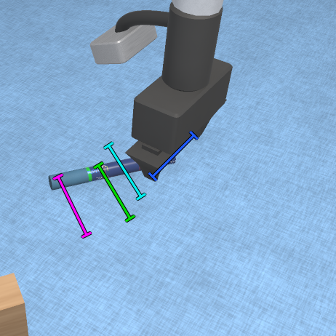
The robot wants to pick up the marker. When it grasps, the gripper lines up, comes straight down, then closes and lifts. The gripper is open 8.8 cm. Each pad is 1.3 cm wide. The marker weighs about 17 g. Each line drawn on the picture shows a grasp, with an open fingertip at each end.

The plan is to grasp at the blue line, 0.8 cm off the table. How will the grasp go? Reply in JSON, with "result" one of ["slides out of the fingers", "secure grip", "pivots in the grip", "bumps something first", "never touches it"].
{"result": "slides out of the fingers"}
